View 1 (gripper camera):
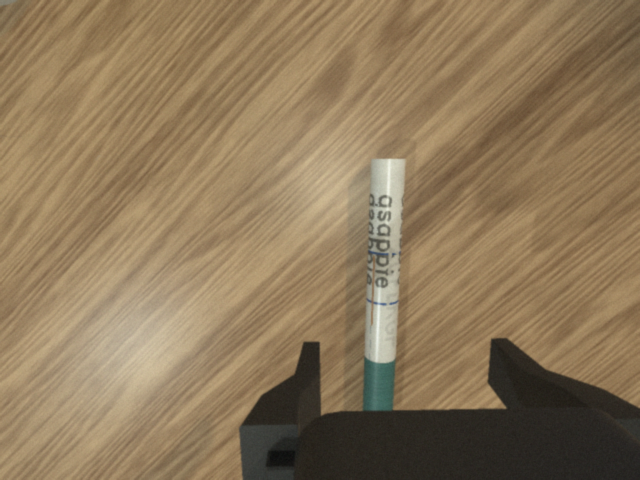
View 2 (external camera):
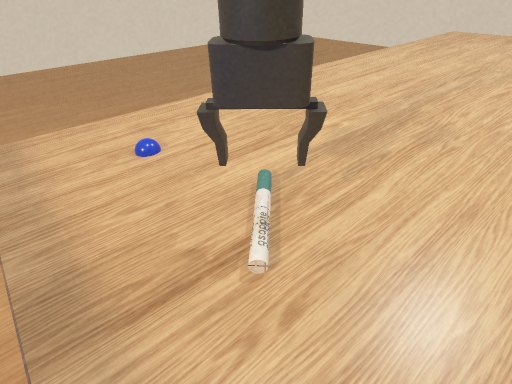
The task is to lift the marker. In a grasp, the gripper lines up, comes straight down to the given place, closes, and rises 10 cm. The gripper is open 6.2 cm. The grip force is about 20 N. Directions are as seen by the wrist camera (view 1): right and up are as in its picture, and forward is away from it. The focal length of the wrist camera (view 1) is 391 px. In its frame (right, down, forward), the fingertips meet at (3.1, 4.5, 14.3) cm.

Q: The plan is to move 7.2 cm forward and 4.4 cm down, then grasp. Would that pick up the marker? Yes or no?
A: Yes
